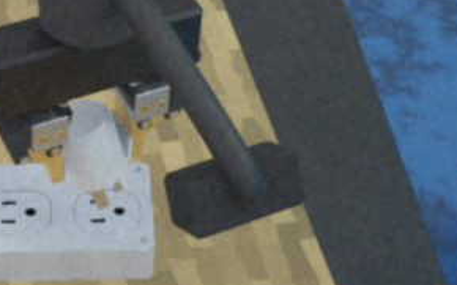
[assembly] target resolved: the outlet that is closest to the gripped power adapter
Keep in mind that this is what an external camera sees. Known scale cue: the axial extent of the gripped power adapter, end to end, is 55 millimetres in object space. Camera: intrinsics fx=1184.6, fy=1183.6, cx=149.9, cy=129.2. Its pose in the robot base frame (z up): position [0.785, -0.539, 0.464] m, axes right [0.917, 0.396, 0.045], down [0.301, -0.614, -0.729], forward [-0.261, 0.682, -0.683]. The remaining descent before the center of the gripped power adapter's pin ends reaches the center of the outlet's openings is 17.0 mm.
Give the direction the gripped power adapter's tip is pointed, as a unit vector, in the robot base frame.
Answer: [0.23, 0.14, -0.96]

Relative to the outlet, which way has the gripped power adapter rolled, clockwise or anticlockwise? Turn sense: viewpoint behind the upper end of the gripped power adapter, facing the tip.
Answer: anticlockwise

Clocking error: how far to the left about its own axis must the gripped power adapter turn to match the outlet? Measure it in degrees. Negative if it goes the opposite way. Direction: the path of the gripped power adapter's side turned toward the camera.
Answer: 22

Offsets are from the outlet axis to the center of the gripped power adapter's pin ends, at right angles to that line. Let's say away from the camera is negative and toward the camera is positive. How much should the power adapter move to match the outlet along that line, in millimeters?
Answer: -5 mm

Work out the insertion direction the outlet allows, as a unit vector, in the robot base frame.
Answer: [0.00, 0.00, -1.00]

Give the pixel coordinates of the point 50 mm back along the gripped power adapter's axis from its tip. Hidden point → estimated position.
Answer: (81, 125)

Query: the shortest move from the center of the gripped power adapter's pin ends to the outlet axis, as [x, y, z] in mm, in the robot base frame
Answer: [-1.9, 4.7, 0.0]

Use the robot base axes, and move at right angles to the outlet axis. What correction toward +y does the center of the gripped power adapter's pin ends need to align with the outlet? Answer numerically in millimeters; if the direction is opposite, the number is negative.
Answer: 5

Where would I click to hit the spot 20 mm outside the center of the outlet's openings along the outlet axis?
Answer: (108, 183)

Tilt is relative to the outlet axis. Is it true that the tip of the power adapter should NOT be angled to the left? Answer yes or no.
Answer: no

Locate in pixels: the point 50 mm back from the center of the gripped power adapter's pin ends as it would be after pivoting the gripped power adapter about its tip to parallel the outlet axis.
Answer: (110, 121)

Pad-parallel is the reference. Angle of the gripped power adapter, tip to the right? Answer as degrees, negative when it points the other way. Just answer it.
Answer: 14

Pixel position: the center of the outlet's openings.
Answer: (107, 211)

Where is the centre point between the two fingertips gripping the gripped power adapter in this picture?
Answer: (88, 155)

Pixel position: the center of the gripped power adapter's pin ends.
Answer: (107, 195)

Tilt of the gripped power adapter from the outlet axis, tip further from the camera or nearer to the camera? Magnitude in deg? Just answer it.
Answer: further, 2 degrees

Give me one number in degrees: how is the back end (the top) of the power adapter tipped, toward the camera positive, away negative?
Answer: +2°

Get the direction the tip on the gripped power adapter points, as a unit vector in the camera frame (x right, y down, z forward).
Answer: [0.22, 0.69, 0.69]

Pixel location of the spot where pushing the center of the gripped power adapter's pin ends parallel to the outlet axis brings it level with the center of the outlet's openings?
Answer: (107, 218)

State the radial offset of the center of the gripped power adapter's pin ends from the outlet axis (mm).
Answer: 5 mm
